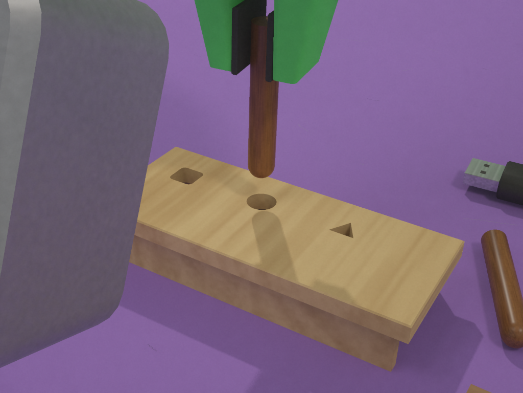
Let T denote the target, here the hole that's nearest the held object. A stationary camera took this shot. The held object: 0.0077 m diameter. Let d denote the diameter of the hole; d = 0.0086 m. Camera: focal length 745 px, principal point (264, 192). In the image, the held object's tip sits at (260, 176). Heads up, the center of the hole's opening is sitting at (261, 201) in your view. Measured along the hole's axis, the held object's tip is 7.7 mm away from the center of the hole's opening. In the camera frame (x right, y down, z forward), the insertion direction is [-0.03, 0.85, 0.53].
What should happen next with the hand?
Shift the held object 1.2 mm toward the viewer. Then guide it straight in.
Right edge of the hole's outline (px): (276, 202)
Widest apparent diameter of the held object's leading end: 12 px
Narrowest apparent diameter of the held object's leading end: 6 px
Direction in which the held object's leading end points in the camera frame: [-0.03, 0.85, 0.53]
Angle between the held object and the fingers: 0.0°
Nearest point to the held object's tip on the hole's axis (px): (262, 178)
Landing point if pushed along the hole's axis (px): (260, 199)
